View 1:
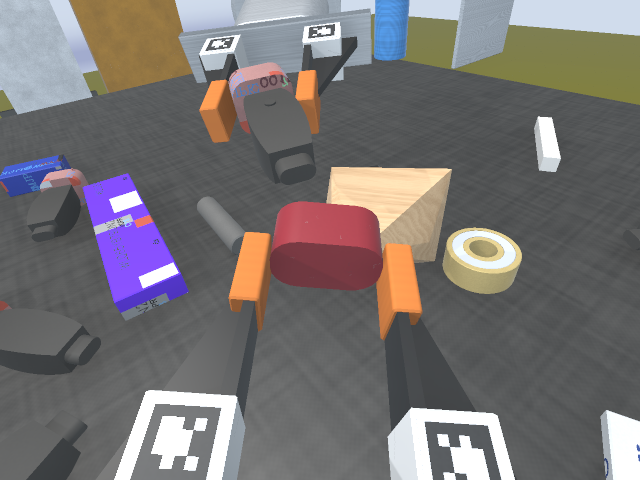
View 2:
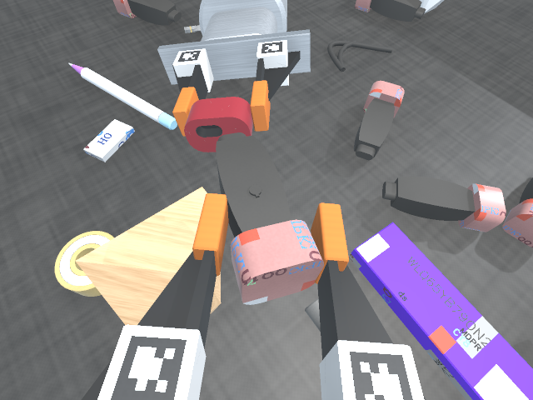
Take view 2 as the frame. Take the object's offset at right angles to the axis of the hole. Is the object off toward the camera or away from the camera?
toward the camera
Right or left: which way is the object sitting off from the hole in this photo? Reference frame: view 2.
right
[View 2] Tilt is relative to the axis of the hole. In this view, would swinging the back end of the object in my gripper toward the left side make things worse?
No
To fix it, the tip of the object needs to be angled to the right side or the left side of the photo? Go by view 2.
It needs to be angled to the right side.
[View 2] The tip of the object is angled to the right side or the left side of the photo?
It is angled to the left side.
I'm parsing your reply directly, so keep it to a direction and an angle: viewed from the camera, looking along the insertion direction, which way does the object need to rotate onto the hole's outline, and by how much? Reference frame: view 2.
counterclockwise 10°
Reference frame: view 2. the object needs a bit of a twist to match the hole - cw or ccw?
ccw
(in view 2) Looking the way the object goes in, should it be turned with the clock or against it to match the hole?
Against it
